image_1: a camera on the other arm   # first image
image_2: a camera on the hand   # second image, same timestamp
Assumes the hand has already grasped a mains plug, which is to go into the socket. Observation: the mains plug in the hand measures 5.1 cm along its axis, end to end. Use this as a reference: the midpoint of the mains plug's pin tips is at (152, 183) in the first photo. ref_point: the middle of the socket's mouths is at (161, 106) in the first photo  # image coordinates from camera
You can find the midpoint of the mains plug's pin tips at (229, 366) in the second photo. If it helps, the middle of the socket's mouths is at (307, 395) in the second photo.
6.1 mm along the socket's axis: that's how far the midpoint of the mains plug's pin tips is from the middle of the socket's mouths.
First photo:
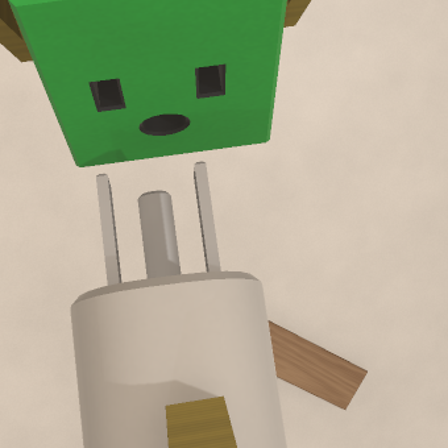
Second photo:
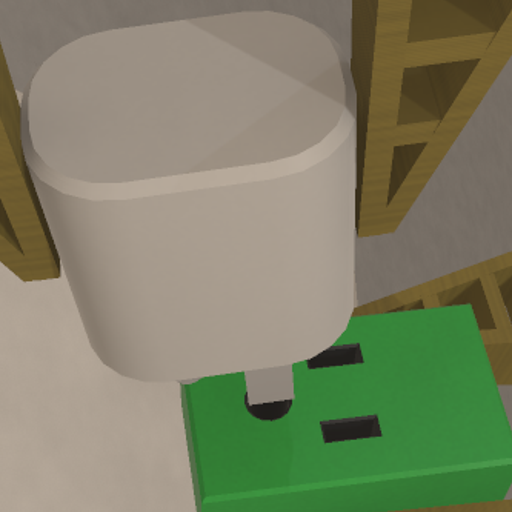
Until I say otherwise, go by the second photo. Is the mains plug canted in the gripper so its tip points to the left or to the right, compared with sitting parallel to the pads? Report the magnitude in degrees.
right, 0.9°

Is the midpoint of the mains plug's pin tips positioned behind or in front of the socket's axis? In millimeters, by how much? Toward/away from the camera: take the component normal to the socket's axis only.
0 mm

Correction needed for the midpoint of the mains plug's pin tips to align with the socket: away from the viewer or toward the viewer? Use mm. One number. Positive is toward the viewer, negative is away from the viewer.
0

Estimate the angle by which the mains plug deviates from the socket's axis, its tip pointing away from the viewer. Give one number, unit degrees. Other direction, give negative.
1.0

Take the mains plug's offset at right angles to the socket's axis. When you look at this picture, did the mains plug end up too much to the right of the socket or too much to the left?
left

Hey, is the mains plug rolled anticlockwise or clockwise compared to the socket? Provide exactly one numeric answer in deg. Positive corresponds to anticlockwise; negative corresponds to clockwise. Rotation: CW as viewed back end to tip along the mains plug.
-1.7

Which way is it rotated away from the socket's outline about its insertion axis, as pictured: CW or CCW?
CW

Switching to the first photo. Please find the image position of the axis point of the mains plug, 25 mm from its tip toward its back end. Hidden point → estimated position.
(175, 367)

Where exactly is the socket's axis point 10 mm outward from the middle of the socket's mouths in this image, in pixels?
(171, 179)

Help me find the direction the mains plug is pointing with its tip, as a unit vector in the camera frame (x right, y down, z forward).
[-0.13, -0.96, 0.25]

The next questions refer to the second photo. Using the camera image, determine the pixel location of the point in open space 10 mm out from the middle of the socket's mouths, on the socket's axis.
(312, 357)

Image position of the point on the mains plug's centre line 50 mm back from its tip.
(186, 97)

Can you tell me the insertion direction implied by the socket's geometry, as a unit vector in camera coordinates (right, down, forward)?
[-0.03, 0.52, 0.85]

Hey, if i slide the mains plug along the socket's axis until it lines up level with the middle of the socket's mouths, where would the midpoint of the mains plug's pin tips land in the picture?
(229, 389)

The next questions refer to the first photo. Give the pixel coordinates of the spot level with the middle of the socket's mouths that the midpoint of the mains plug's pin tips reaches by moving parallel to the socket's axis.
(147, 143)

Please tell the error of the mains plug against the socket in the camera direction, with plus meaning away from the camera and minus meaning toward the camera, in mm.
+11 mm
